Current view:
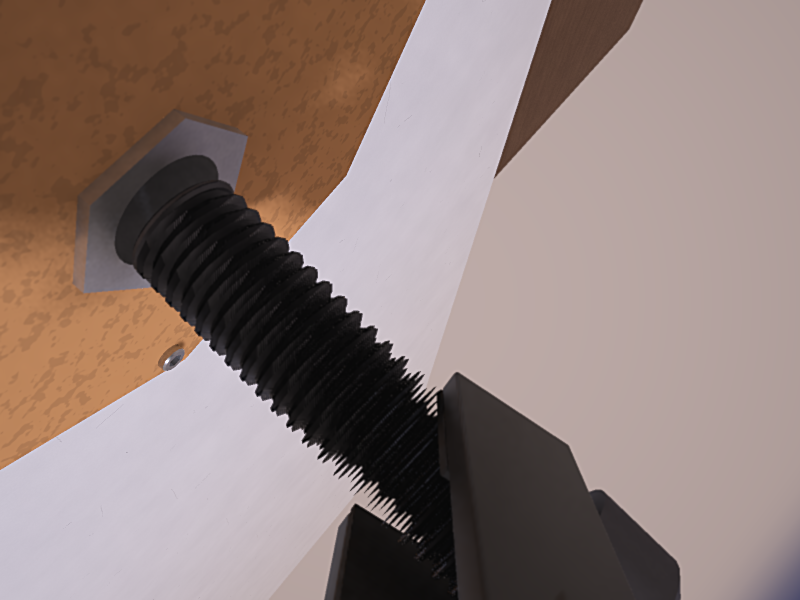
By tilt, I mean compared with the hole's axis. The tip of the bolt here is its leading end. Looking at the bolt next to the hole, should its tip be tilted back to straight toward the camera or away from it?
Its tip should be tilted back away from the camera.
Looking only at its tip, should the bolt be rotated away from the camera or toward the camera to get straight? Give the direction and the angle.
Away from the camera, 3°
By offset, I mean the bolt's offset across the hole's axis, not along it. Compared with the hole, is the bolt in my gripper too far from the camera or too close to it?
It's too far from the camera.
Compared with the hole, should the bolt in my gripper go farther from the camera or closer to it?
It should go closer to the camera.
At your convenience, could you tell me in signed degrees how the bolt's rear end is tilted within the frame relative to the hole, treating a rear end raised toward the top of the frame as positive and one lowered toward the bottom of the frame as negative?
-5°
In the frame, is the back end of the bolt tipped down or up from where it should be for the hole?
down
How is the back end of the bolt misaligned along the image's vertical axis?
Tilted down
